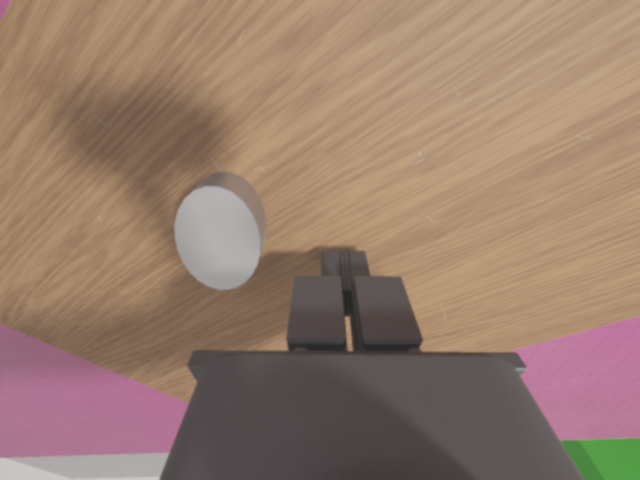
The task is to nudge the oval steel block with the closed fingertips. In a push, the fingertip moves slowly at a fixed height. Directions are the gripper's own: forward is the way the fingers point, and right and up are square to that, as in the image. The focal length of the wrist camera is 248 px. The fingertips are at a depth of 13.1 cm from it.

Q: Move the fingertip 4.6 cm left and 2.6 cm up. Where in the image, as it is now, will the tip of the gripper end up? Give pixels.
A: (246, 223)

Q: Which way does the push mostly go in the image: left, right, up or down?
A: left

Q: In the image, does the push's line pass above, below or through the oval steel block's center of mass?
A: Above it

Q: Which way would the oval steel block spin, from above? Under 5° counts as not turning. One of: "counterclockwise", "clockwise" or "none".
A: counterclockwise
